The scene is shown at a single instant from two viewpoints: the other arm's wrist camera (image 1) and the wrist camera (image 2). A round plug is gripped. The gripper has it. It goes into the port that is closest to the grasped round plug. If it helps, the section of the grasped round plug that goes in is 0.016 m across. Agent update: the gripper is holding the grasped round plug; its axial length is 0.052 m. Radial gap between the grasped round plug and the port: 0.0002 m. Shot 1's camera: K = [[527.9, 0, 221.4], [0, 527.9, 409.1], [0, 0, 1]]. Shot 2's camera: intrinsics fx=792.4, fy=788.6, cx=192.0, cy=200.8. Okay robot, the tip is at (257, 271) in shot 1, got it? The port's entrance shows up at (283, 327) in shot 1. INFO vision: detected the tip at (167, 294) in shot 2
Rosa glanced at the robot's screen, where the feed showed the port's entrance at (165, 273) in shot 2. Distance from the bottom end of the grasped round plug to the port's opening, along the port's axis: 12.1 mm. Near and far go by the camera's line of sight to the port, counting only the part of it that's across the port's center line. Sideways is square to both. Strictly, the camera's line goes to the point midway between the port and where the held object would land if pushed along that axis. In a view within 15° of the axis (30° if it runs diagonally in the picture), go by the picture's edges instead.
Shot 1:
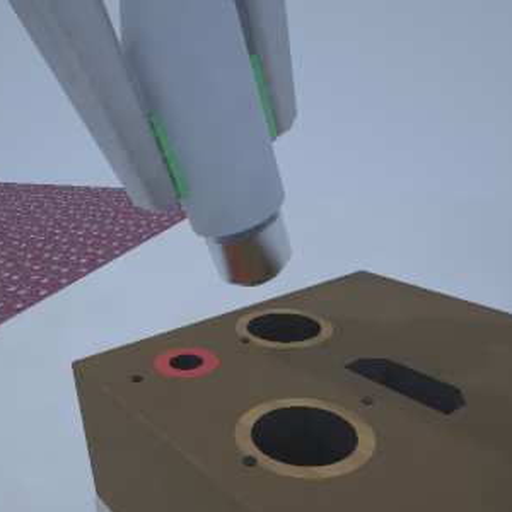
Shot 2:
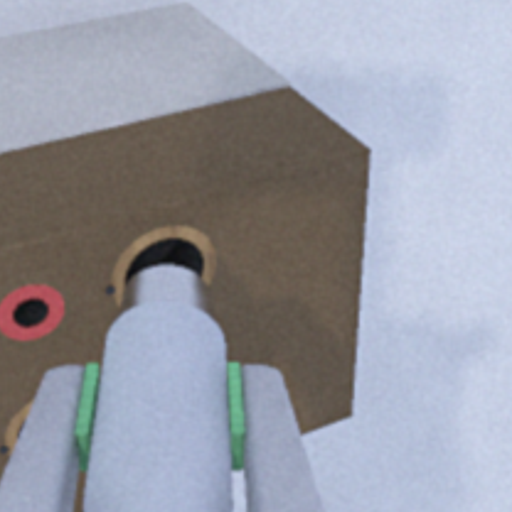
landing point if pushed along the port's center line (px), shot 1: (256, 324)
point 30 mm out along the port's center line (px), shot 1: (290, 180)

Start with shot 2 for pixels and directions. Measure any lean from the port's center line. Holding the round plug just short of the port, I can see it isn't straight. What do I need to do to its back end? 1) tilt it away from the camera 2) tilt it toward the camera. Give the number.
1

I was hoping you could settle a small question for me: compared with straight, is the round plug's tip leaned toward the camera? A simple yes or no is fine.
No

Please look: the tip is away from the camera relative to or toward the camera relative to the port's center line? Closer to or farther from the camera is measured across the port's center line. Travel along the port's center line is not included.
toward

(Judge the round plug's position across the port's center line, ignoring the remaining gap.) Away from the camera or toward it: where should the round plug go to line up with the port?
Away from it
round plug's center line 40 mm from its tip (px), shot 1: (187, 60)

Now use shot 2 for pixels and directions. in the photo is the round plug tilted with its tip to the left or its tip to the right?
right

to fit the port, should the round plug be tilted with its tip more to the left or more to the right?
left
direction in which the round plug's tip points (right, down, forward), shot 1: [0.33, 0.67, 0.66]
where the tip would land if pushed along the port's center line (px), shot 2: (145, 257)

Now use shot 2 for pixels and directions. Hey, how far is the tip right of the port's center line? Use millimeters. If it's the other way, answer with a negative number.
-1.6

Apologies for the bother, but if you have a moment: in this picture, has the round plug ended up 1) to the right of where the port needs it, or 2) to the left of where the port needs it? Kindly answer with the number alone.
2
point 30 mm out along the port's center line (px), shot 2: (228, 376)

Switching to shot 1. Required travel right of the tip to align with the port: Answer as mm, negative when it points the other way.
5.9

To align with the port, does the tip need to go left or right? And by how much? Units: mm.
right, 5.9 mm
